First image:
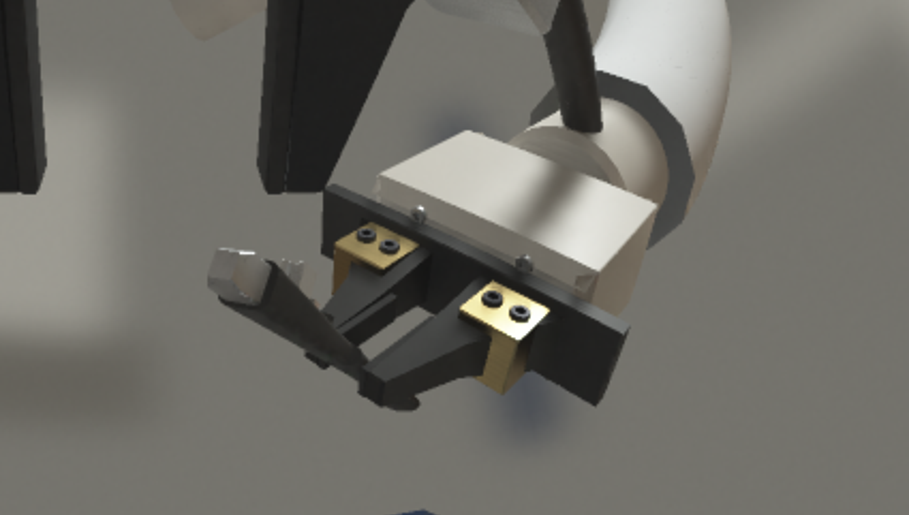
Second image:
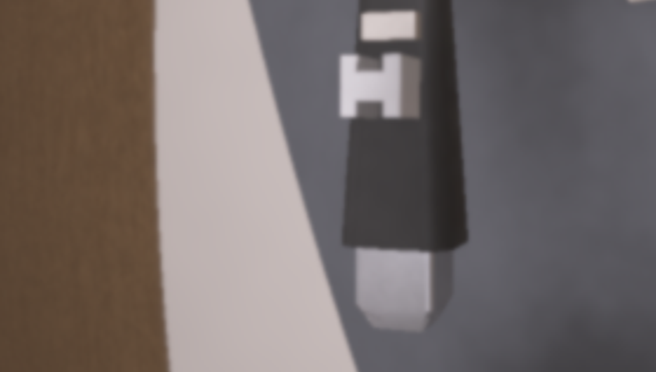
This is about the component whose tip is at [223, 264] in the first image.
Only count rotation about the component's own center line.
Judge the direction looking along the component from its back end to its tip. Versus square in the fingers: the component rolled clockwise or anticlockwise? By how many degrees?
clockwise, 19°
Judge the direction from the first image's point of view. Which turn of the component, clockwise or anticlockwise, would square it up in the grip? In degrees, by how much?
clockwise, 19°
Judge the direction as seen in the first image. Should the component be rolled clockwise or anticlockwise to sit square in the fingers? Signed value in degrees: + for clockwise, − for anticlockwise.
19
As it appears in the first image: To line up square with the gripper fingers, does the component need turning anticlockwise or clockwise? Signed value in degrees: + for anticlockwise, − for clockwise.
-19
